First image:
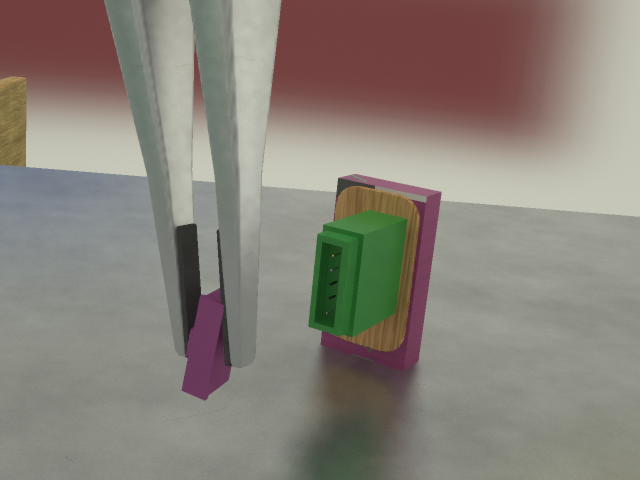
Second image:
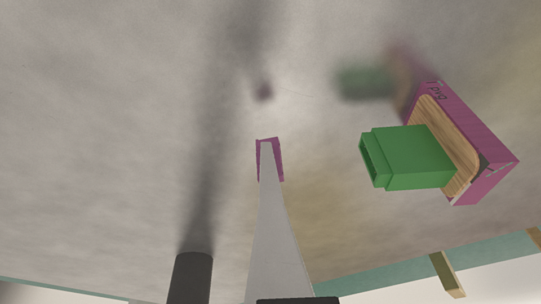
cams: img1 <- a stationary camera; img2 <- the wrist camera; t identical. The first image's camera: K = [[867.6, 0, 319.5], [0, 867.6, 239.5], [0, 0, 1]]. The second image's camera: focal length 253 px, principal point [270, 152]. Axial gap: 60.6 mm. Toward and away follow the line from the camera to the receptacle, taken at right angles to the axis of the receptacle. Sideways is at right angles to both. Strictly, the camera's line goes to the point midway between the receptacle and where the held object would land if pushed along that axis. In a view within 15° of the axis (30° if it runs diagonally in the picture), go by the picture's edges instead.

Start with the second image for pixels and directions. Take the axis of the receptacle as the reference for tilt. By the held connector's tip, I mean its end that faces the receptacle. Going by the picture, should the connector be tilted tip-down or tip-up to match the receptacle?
tip-down
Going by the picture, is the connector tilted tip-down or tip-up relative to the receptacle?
tip-up
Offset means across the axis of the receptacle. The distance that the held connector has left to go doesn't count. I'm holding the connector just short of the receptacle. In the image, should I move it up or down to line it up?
down
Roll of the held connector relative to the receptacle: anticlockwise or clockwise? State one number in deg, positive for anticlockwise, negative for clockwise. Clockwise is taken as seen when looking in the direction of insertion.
-8
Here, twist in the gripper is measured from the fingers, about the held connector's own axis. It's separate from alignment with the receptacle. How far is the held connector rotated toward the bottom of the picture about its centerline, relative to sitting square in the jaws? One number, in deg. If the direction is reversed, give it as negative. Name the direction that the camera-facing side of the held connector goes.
19
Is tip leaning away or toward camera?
toward
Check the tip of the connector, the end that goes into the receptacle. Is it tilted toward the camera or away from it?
Toward the camera
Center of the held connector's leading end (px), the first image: [227, 332]
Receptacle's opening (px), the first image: [327, 285]
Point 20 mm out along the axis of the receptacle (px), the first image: [300, 297]
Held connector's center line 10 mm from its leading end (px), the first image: [212, 342]
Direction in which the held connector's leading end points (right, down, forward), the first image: [0.38, -0.21, 0.90]
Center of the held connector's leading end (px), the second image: [281, 158]
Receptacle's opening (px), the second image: [367, 159]
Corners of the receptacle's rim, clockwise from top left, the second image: [361, 137], [377, 174], [373, 182], [359, 146]
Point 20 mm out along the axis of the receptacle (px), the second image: [339, 161]
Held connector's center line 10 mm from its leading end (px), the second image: [267, 160]
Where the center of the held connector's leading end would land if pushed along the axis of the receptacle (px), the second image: [367, 152]
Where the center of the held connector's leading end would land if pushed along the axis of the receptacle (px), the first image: [319, 292]
